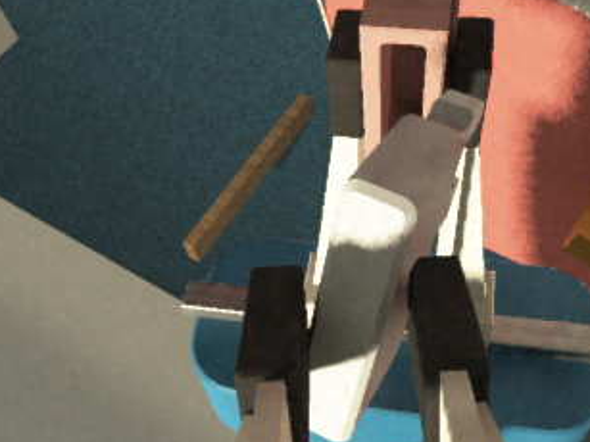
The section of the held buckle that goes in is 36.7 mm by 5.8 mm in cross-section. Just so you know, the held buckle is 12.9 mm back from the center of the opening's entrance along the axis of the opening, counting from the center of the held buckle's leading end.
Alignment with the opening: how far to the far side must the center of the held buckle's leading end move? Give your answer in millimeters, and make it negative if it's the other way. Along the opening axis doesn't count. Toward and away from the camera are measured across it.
1
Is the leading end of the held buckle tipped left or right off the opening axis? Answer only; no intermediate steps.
right
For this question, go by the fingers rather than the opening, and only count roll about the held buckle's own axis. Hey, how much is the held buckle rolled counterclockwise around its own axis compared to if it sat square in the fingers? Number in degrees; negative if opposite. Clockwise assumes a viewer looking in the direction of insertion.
-15
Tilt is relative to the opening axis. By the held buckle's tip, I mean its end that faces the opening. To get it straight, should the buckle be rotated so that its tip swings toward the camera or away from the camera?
Toward the camera
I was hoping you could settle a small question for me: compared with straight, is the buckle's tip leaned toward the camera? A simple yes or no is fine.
No
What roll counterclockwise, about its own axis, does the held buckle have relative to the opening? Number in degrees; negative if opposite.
-6
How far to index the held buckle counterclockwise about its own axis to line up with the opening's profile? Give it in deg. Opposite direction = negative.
6
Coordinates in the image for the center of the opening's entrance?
(401, 118)
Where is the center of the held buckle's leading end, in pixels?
(437, 189)
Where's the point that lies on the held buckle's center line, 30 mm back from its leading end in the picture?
(363, 299)
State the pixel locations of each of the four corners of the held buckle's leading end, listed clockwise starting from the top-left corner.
(447, 88), (486, 102), (427, 275), (395, 261)
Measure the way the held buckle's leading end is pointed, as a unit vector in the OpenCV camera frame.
[0.41, -0.49, 0.77]
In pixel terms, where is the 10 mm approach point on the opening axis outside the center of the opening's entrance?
(394, 171)
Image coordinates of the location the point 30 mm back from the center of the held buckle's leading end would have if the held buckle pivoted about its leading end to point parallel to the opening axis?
(419, 378)
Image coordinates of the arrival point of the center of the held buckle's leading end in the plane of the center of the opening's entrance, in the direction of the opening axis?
(443, 119)
